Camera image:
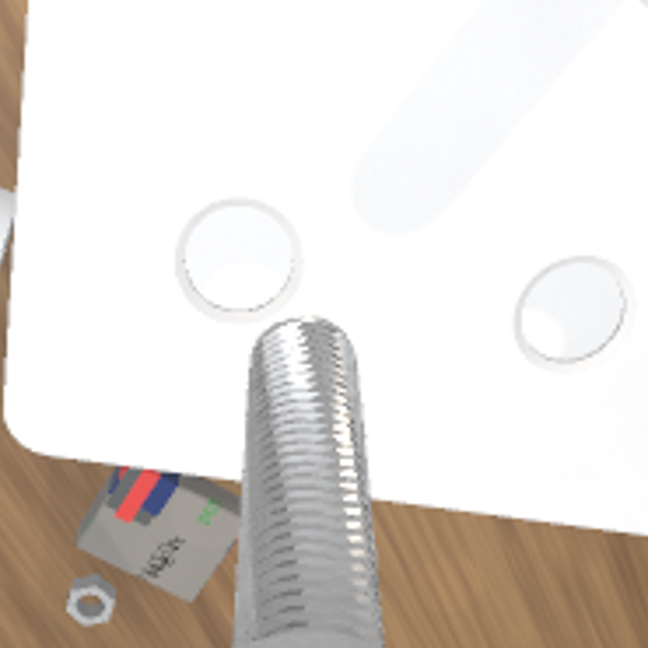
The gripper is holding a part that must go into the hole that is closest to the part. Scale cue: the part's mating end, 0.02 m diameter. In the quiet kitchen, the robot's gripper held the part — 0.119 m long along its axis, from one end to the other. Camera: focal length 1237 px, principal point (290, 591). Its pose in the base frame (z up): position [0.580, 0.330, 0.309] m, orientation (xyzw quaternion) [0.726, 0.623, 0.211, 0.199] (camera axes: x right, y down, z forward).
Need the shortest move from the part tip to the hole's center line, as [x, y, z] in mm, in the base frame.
[-11.7, -9.4, 0.0]

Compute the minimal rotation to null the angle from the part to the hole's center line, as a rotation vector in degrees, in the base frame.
[-4, -2, 0]

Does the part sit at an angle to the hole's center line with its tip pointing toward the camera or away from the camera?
Toward

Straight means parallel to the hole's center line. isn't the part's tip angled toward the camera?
yes

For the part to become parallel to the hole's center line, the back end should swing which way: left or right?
Right

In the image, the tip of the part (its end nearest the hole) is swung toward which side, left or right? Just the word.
right

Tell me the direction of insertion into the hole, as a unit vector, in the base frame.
[0.00, 0.00, -1.00]

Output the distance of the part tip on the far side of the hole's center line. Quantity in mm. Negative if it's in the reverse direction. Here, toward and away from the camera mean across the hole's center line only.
11.5

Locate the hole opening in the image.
(239, 263)

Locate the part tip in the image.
(303, 362)

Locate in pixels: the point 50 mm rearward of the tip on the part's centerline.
(305, 509)

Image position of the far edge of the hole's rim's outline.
(246, 314)

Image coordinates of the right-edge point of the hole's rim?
(293, 256)

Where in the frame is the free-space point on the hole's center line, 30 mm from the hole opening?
(243, 320)

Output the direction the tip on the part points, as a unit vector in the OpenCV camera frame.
[0.00, -0.59, 0.81]

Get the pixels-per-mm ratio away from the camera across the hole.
5.0

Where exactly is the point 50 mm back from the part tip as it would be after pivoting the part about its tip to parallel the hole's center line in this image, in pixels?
(325, 496)

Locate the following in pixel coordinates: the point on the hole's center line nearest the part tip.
(242, 309)

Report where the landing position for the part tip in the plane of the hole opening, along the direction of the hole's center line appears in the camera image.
(294, 312)
